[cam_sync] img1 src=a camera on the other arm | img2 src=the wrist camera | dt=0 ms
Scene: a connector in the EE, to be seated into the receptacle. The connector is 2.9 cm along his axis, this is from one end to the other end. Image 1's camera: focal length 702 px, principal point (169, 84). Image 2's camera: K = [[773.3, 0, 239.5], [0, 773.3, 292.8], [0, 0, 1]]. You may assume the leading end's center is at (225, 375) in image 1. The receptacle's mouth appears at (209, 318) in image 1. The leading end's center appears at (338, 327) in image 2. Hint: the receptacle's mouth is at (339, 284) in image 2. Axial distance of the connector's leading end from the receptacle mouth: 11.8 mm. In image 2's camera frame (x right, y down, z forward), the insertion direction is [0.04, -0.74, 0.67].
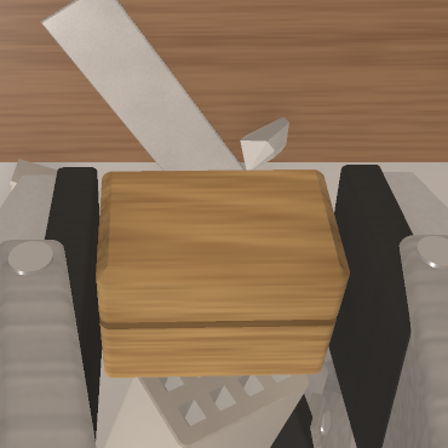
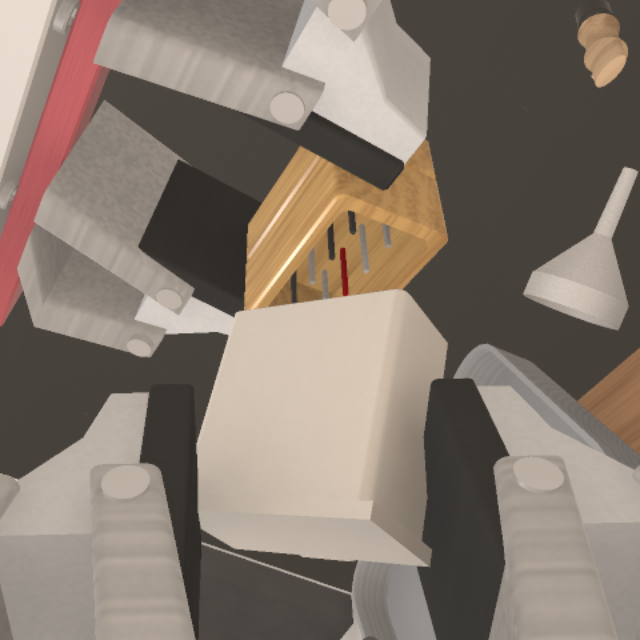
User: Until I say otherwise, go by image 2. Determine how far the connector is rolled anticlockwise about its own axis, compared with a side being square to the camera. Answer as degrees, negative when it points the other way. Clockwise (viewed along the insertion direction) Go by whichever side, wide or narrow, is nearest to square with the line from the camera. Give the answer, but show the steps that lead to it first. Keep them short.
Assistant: Across its leading end, its midline runs from (259, 336) to (429, 317)
Square to the camera, that would run from (243, 306) to (435, 349)
So it's rolled about 35° anticlockwise
So: 35

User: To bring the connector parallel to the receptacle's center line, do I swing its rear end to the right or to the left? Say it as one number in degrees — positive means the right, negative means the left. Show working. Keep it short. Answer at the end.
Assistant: Leading end at (338, 327)
20 mm back along its center line: (308, 463)
If it were straight, that would be at (345, 455)
The difference has a component of 38.4 px to the left
At about 8.15 px/mm, that's 38.4 / 8.15 = 4.7 mm
Its rear end leans asin(4.7 / 20) = 14° that way, so its leading end points to the right
So: 14

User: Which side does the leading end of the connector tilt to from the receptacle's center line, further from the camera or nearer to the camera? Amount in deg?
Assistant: Nearer, 9 deg

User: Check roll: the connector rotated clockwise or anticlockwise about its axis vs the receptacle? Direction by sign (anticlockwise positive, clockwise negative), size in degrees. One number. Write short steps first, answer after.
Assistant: Across its leading end, its midline runs from (259, 336) to (429, 317)
Matched to the receptacle, that would run from (294, 358) to (391, 289)
So it's rolled about 31° clockwise
So: -31

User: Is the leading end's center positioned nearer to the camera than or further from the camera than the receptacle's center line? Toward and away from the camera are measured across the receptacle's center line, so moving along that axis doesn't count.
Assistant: Nearer

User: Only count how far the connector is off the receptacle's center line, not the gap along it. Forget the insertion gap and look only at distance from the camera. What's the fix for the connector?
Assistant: Move it away from the camera.

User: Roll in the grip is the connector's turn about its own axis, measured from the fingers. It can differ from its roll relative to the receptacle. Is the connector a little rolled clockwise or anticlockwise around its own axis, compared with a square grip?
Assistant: Anticlockwise

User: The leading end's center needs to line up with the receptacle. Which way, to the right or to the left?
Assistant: Right

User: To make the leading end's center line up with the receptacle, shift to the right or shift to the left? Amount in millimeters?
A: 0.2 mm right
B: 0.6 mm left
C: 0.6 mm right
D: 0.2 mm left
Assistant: C
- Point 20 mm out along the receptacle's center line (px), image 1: (203, 385)
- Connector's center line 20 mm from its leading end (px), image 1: (189, 444)
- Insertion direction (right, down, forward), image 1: [0.01, -0.77, -0.63]
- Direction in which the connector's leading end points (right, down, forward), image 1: [0.27, -0.81, -0.51]
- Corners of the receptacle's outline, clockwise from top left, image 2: (344, 207), (433, 243), (335, 347), (256, 320)
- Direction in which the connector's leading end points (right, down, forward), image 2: [0.25, -0.83, 0.50]
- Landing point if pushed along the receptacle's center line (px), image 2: (334, 266)
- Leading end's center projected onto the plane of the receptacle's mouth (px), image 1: (230, 334)

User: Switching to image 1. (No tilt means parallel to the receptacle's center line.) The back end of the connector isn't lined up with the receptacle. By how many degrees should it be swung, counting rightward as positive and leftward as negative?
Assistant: +14°

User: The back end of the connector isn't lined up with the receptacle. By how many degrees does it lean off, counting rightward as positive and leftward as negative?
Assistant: -14°

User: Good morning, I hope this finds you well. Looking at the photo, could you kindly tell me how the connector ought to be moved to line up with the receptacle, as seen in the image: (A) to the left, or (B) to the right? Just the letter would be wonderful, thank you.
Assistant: A
